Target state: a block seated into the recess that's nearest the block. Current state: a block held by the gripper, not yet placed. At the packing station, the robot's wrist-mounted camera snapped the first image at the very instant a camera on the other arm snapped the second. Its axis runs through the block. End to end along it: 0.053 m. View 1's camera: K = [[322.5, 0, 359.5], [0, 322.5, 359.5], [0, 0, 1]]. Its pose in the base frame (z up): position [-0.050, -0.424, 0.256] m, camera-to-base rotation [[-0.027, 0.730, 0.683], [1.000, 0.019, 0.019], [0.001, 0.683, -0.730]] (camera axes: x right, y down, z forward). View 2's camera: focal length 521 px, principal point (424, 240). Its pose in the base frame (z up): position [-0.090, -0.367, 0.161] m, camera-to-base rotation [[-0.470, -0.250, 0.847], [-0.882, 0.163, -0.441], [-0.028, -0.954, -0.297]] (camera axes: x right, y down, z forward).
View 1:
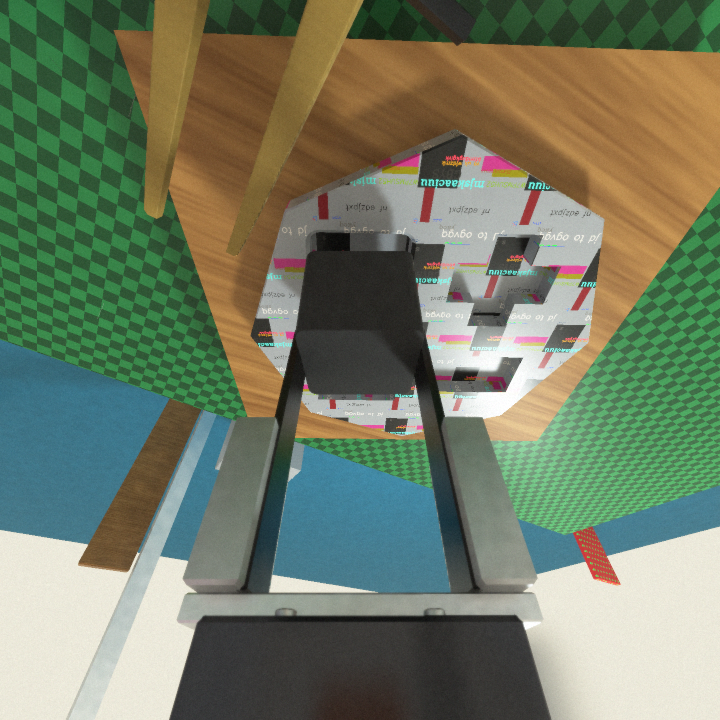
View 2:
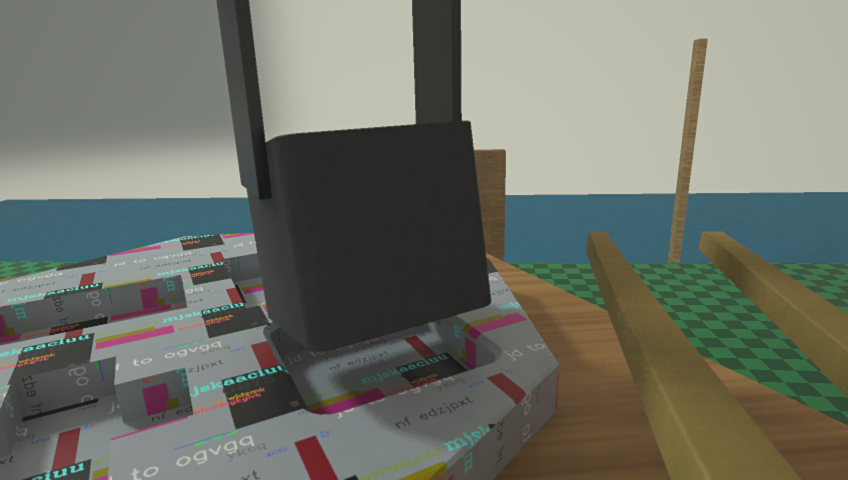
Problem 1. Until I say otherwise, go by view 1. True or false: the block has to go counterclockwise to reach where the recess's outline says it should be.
False.
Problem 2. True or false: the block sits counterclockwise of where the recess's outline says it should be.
True.
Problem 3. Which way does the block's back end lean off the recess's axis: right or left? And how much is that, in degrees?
0°
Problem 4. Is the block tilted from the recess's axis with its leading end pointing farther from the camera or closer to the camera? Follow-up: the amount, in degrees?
Closer, 12°
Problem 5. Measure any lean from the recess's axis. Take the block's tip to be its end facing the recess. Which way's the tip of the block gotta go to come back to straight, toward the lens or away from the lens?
Away
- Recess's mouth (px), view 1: (359, 281)
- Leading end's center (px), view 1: (359, 291)
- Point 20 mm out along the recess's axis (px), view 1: (359, 300)
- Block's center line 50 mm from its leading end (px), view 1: (359, 362)
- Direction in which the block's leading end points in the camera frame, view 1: [0.00, -0.82, 0.57]
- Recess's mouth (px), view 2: (376, 339)
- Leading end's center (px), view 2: (373, 310)
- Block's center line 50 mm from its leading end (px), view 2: (350, 149)
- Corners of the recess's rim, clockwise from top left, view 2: (265, 325), (415, 290), (503, 354), (314, 415)
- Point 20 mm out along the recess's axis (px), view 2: (372, 280)
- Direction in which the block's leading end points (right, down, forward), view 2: [0.13, 0.98, 0.12]
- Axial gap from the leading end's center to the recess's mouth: 9.8 mm
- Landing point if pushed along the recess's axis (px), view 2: (375, 338)
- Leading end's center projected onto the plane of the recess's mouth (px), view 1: (359, 282)
